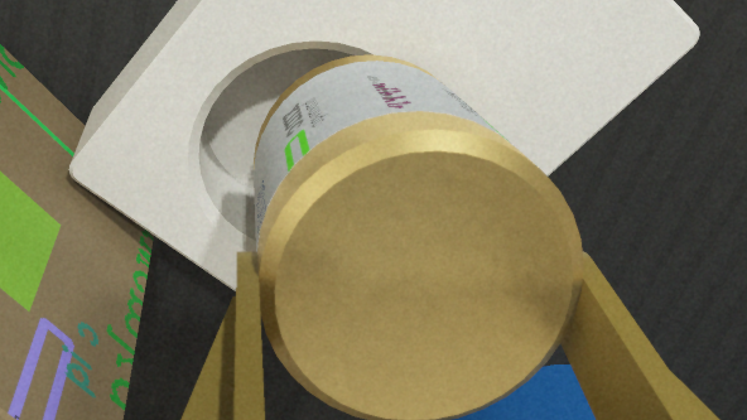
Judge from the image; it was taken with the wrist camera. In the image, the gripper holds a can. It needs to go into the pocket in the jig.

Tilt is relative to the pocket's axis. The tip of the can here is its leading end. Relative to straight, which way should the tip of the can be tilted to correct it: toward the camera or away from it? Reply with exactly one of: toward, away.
toward
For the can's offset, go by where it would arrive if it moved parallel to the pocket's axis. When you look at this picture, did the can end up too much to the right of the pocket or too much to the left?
right
